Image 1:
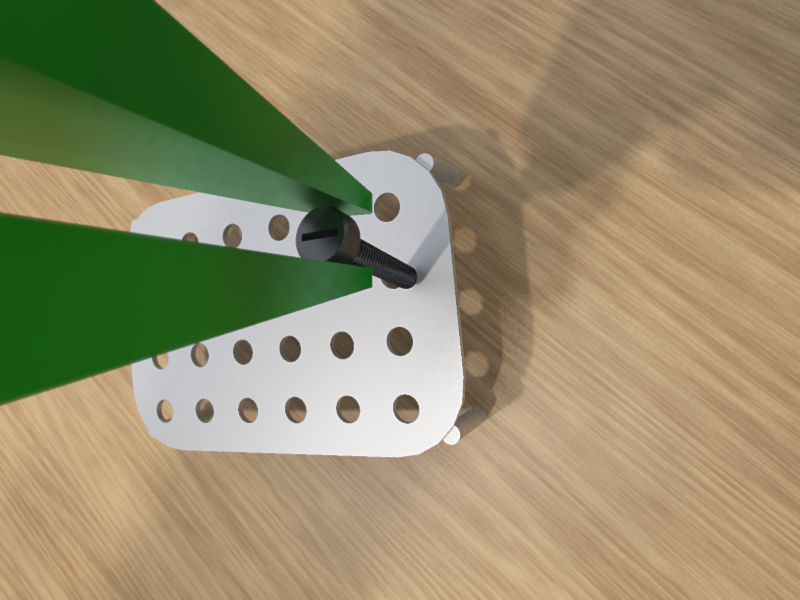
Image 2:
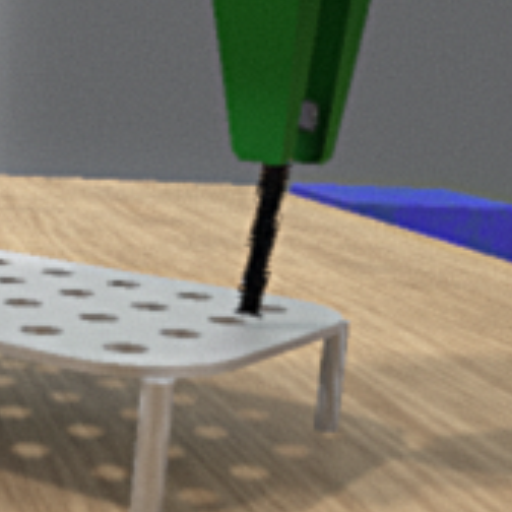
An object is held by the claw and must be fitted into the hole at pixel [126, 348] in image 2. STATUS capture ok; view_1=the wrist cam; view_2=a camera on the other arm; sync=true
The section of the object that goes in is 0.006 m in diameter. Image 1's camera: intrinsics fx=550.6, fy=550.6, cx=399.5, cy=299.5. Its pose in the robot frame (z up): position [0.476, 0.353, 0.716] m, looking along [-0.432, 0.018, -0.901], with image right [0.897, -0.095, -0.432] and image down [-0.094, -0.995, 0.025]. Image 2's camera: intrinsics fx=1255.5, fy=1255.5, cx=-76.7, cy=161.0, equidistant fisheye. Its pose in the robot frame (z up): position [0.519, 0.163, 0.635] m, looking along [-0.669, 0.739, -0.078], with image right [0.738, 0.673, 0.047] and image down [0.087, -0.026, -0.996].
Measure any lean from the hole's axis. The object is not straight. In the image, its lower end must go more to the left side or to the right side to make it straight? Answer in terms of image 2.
right
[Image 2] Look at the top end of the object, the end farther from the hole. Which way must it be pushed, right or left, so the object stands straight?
Left
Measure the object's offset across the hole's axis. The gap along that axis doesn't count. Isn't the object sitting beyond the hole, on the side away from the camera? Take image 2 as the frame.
Yes
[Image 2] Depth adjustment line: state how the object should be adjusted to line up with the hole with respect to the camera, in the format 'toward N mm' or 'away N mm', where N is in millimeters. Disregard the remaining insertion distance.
toward 26 mm
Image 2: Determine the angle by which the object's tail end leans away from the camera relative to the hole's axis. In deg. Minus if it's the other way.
+8
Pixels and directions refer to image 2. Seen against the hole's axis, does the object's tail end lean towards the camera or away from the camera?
Away
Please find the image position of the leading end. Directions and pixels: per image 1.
(407, 277)
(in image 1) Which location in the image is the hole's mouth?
(406, 409)
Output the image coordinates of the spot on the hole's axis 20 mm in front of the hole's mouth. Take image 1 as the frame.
(367, 427)
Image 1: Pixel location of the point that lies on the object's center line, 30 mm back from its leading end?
(345, 247)
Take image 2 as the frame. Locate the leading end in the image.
(247, 315)
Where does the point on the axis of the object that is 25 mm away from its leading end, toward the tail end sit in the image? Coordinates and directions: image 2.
(273, 177)
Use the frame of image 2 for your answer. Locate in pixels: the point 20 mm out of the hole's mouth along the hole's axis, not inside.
(135, 223)
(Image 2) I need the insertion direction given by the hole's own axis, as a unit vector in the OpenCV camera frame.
[-0.05, 1.00, 0.08]
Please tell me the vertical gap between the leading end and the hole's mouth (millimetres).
2 mm
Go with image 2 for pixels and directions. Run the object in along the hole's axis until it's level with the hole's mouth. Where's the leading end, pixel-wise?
(246, 325)
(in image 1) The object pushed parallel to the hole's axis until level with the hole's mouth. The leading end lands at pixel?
(410, 277)
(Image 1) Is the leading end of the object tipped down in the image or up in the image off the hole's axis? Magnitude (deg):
Down, 10°
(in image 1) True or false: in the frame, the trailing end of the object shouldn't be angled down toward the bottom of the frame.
False
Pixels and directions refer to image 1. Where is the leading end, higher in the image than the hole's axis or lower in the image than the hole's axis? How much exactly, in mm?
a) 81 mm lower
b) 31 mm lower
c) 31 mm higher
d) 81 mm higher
c
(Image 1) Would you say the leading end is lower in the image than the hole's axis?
No
